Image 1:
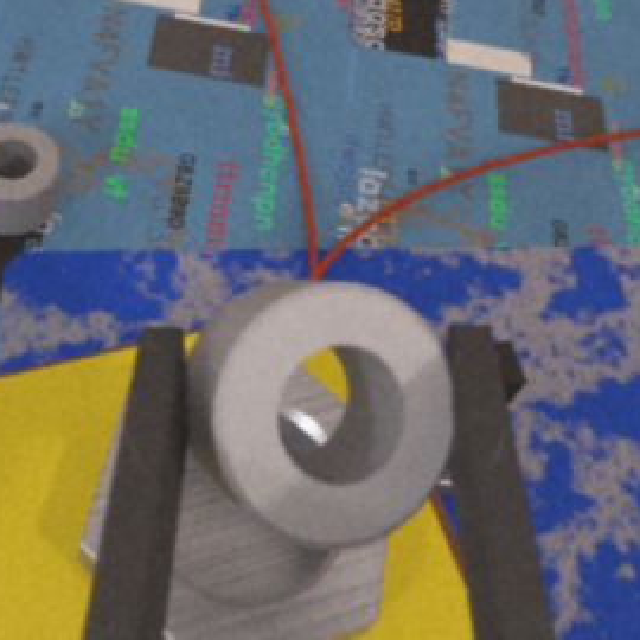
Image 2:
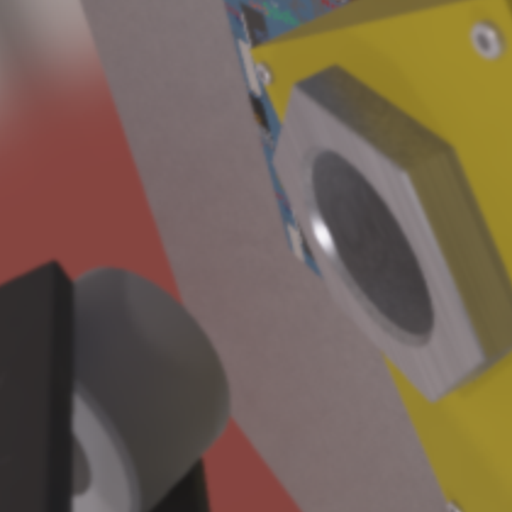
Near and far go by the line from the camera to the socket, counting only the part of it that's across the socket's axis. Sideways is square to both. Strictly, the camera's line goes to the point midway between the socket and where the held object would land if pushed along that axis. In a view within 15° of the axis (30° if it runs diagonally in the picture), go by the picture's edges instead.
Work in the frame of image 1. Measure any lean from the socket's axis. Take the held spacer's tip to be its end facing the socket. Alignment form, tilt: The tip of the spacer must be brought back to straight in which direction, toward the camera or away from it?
The tip must be brought back 26° toward the camera.
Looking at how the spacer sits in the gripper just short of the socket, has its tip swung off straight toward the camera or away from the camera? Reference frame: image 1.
Its tip has swung 26° away from the camera.
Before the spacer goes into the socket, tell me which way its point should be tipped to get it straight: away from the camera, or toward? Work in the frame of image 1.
Toward
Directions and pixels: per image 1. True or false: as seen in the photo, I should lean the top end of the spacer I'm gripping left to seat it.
True
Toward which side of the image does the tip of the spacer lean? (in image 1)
Left
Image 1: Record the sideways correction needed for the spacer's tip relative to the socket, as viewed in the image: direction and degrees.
Right, 18°
